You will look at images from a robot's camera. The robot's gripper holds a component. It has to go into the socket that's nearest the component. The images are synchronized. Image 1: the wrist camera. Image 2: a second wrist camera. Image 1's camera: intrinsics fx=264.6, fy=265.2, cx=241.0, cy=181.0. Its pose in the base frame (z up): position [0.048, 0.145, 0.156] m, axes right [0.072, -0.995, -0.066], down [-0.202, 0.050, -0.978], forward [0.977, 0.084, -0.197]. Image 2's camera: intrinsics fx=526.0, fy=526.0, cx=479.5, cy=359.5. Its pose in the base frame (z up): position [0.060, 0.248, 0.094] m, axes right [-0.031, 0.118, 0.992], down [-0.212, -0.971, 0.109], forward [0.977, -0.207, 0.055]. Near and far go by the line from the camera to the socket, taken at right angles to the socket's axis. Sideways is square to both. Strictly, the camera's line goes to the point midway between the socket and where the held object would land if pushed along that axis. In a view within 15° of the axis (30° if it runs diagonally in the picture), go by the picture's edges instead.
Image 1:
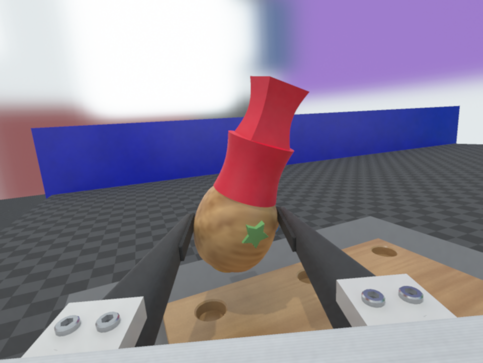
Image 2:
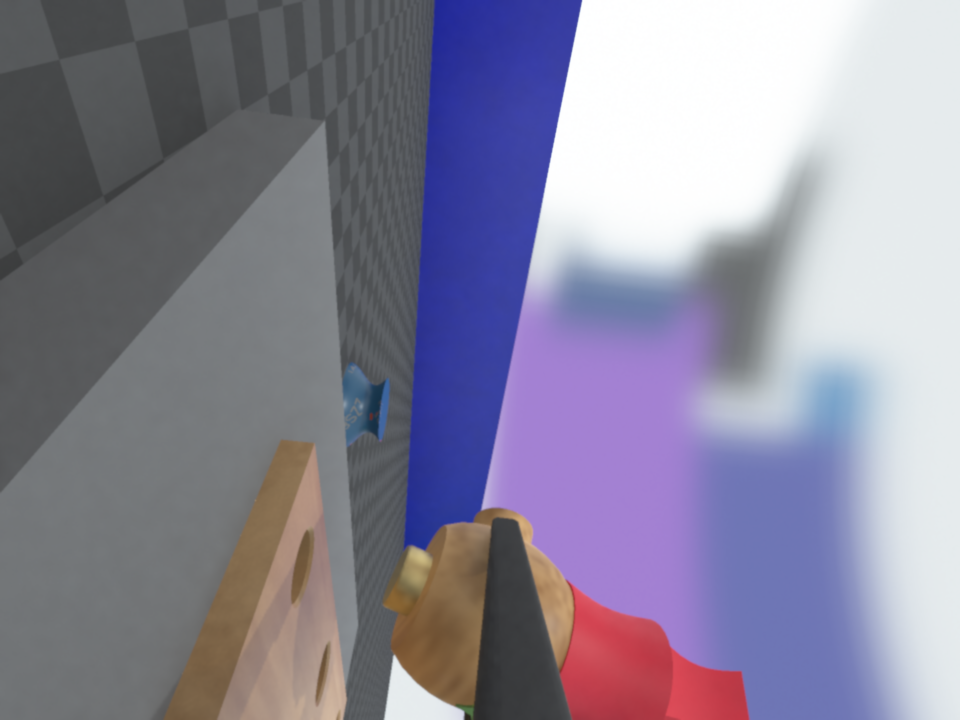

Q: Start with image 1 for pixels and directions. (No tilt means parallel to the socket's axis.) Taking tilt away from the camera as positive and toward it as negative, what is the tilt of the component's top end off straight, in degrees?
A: -6.7°
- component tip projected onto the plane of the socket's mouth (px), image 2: (313, 566)

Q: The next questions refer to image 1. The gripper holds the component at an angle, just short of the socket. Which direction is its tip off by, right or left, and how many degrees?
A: Left, 19.4 degrees

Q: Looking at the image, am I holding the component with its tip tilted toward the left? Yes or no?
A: Yes
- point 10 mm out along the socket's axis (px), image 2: (348, 570)
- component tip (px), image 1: (222, 264)
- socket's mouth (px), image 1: (211, 309)
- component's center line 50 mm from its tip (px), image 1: (250, 175)
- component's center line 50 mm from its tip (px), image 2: (574, 655)

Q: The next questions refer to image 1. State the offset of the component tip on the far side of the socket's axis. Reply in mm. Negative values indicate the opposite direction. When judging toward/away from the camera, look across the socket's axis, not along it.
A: 8
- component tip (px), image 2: (395, 574)
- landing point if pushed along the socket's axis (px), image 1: (225, 297)
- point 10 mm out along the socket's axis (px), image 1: (209, 291)
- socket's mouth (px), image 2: (303, 566)
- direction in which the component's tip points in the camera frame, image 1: [-0.28, 0.93, 0.25]

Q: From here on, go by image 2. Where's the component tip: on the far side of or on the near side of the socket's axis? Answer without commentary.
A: far side

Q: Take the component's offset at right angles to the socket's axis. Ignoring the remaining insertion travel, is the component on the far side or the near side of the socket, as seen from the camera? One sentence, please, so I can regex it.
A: It is on the far side.
